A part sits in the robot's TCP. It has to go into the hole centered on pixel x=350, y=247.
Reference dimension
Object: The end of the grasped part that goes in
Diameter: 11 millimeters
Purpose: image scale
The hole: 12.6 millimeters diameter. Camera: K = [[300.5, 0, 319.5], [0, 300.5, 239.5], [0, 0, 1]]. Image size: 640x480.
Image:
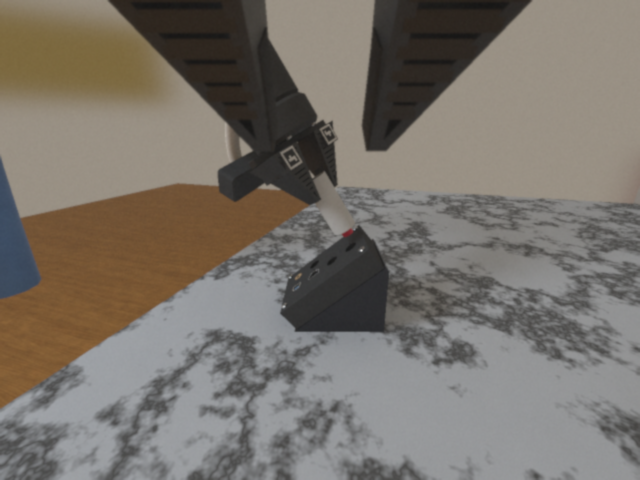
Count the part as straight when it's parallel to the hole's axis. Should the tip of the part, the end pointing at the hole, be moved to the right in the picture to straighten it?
Yes
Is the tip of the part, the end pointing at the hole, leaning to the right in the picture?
No
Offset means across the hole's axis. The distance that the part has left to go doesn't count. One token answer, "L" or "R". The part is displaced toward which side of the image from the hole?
R
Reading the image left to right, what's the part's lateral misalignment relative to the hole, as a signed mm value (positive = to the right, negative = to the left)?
+6.3 mm
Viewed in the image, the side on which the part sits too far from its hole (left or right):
Right
